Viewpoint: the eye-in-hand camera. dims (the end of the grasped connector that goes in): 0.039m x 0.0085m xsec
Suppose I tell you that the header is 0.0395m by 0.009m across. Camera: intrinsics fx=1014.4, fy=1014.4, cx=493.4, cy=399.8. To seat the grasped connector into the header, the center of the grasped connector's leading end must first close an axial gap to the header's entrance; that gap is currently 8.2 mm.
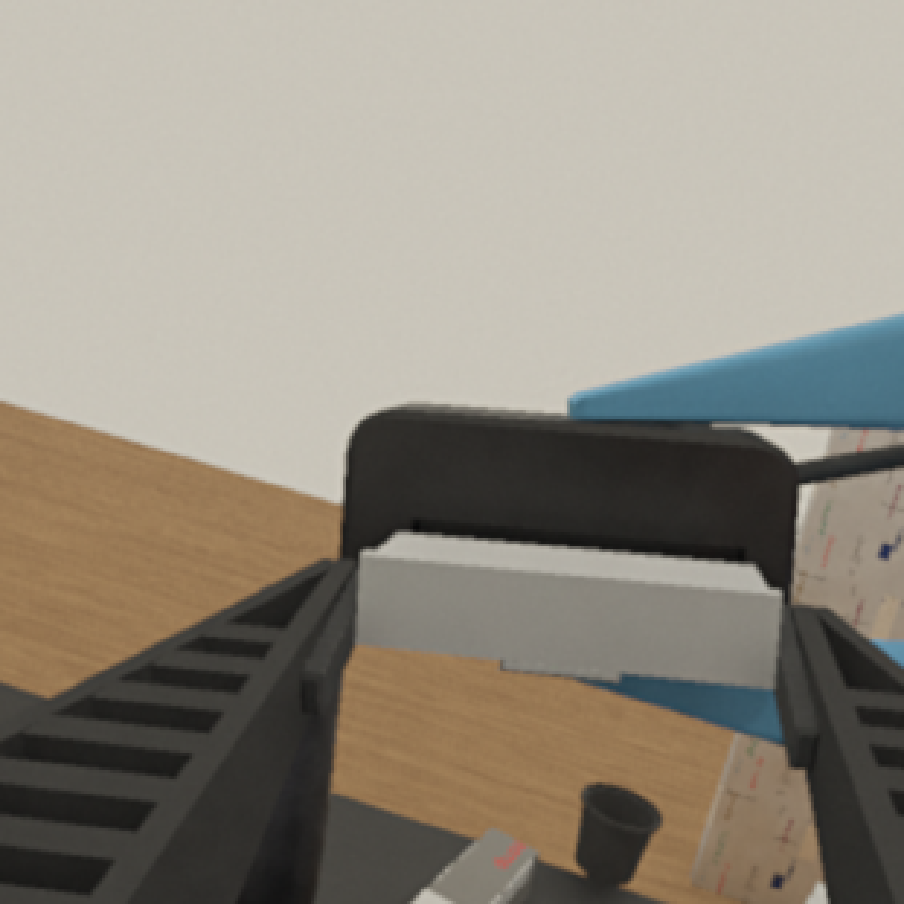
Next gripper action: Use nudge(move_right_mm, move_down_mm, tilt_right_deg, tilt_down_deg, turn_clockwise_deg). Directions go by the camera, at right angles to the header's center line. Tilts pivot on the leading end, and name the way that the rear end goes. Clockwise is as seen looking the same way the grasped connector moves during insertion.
nudge(0.0, 0.0, 0, 0, 0)
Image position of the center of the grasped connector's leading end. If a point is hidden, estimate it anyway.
(569, 586)
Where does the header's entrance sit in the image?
(572, 570)
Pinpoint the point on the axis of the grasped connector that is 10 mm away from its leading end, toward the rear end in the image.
(565, 609)
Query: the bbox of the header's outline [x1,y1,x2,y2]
[406, 518, 746, 625]
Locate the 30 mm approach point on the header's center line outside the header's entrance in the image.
(558, 642)
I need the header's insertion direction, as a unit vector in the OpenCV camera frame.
[0.12, -0.05, 0.99]
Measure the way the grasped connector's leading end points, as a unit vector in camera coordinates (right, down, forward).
[0.12, -0.05, 0.99]
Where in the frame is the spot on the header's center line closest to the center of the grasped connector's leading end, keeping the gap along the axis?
(569, 586)
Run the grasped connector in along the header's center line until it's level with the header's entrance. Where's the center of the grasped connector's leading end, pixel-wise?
(572, 570)
